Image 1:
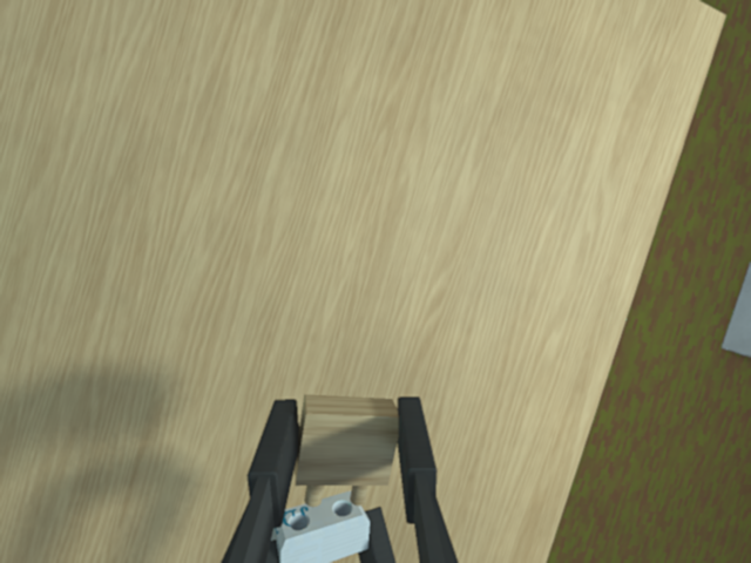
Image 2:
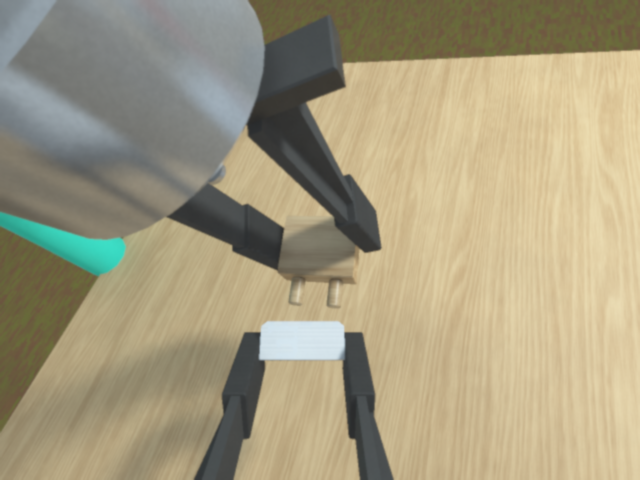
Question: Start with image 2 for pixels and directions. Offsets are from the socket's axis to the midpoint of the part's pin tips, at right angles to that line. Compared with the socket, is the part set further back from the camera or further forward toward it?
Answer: Further forward
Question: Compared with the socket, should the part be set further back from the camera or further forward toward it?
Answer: Further back
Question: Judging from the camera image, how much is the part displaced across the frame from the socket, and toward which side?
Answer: 4.7 mm toward the right
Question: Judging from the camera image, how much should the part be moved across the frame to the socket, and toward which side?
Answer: 4.7 mm toward the left
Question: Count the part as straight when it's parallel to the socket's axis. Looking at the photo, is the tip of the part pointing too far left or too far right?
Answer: It's pointing too far left.
